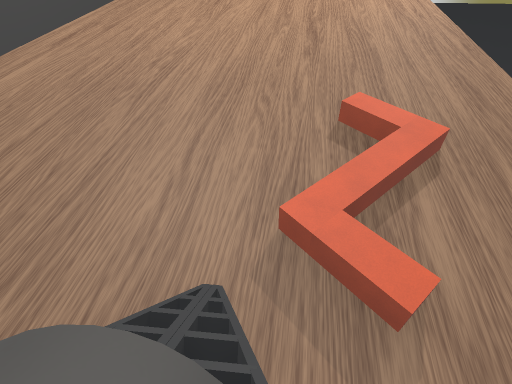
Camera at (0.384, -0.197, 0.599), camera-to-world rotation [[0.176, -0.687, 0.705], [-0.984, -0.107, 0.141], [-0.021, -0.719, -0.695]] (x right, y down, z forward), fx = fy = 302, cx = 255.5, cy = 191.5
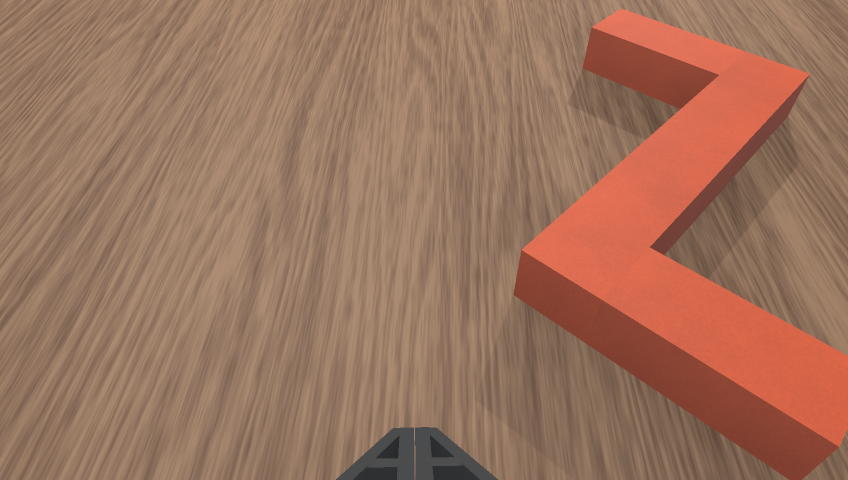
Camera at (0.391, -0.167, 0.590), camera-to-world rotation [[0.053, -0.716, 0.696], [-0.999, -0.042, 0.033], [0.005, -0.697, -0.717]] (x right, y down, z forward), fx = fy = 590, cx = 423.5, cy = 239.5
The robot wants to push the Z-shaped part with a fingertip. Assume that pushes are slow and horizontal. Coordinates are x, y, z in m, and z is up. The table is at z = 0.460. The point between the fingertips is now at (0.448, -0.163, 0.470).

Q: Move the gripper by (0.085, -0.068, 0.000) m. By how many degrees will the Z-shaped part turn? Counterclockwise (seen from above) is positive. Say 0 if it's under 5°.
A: 0
